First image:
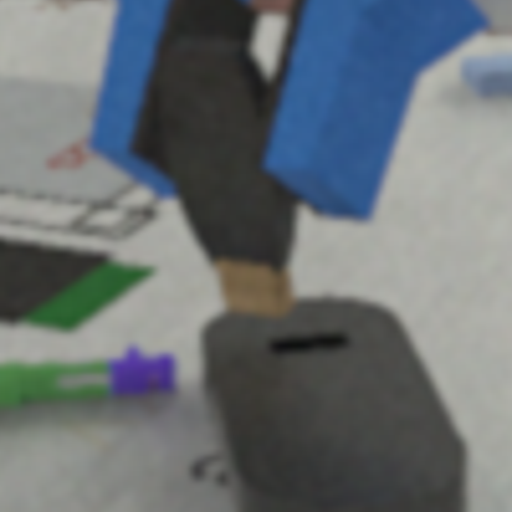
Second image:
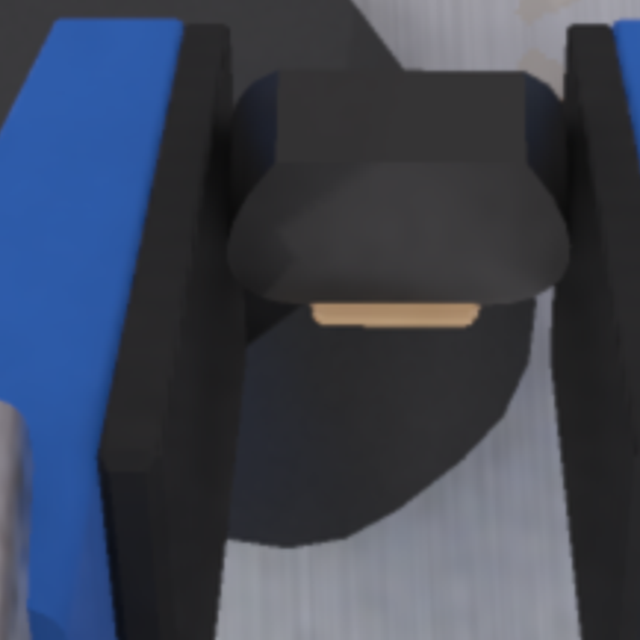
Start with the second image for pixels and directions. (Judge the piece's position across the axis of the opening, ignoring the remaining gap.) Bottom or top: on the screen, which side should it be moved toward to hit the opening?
top
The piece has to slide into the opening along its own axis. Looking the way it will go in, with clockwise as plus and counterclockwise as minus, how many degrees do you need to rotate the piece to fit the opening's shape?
-37°
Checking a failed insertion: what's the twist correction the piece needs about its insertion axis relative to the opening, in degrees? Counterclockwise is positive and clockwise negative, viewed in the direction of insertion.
37°
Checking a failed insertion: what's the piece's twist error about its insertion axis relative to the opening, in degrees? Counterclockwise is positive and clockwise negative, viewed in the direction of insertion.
-37°
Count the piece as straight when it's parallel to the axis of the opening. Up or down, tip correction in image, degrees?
Up 11°
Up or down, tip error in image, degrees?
Down 11°
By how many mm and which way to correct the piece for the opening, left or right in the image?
8.1 mm left
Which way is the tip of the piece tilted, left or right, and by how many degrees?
Left, 3 degrees
